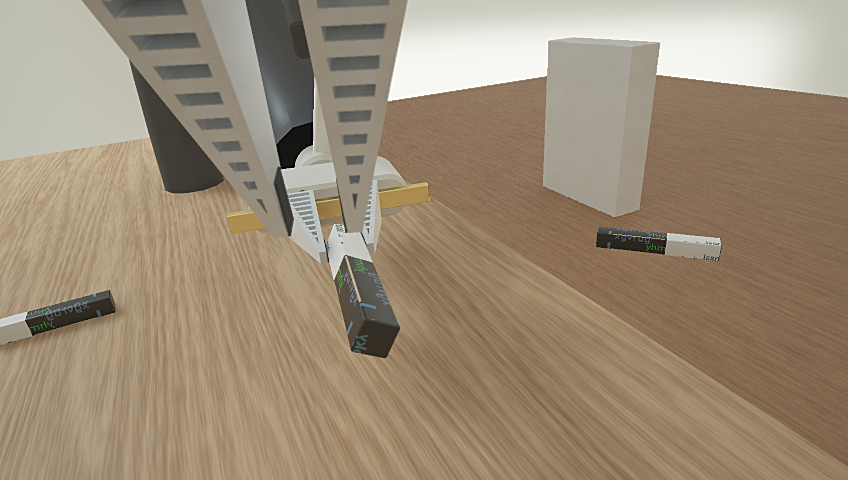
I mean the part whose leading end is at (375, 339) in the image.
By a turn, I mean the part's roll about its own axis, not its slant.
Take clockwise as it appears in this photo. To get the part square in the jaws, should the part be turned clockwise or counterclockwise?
counterclockwise

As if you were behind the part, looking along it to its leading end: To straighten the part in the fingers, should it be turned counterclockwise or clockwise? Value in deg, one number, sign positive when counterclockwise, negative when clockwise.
-28

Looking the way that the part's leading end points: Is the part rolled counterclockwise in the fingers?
yes

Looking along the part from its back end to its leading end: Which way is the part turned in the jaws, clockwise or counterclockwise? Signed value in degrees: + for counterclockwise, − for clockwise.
28
